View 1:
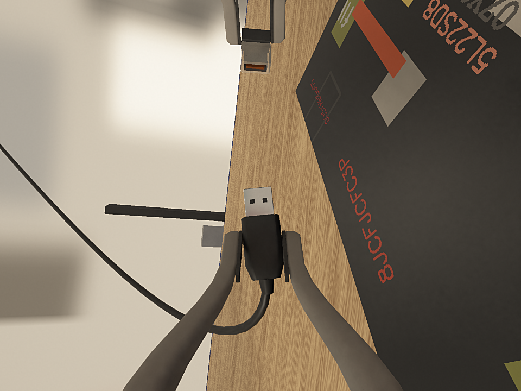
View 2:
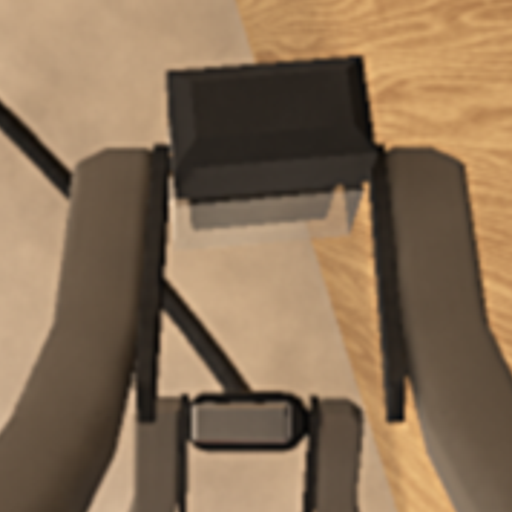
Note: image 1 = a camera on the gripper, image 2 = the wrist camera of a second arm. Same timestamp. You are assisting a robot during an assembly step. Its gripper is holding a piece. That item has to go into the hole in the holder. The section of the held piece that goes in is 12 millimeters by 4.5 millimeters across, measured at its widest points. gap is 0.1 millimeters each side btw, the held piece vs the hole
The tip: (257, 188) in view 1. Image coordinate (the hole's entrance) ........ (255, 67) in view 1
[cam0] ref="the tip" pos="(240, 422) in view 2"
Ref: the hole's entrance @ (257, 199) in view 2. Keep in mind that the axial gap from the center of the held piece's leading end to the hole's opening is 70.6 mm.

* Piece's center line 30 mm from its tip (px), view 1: (264, 259)
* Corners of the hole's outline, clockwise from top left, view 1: (244, 63), (267, 65), (266, 71), (243, 70)
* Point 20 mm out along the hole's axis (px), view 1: (255, 99)
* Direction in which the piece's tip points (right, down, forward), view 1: [-0.10, -0.99, 0.14]
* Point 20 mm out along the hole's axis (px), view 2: (248, 259)
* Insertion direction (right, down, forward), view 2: [0.03, -0.46, -0.89]
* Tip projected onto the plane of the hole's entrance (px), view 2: (270, 277)
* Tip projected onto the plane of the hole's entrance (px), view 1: (257, 57)
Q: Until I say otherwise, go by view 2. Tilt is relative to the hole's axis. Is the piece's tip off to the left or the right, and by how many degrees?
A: The left, 3.5°
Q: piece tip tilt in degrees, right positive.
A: -3.5
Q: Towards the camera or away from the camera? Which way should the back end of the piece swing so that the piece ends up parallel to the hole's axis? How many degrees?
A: Towards, 11.4 degrees
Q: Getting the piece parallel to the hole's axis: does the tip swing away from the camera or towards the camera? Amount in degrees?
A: Away, 11.4 degrees
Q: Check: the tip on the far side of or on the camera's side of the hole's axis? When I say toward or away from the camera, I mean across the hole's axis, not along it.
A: Camera's side
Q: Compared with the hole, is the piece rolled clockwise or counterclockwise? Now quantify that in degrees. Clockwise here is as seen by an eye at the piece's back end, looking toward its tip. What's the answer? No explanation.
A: Counterclockwise, 5.8 degrees
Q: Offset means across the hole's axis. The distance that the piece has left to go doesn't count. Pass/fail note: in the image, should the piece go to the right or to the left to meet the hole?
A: To the left
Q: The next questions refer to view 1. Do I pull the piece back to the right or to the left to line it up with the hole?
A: left
